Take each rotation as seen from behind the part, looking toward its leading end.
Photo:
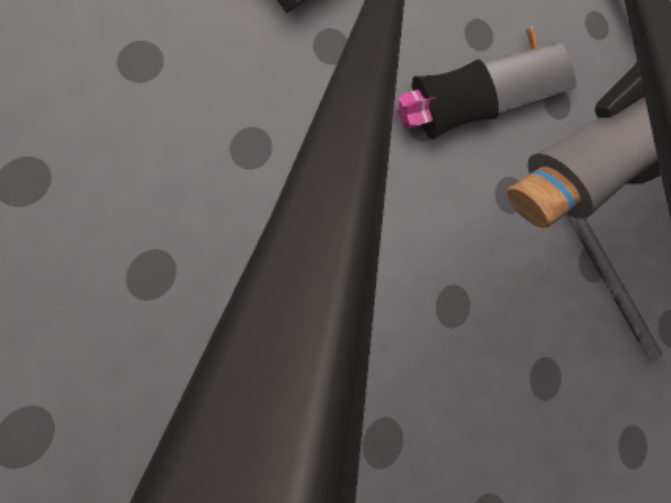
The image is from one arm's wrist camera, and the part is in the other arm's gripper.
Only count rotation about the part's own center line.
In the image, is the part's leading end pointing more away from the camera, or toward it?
toward

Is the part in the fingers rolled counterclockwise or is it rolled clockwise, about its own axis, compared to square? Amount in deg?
counterclockwise, 31 degrees

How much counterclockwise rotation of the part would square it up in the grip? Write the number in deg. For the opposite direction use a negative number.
-31
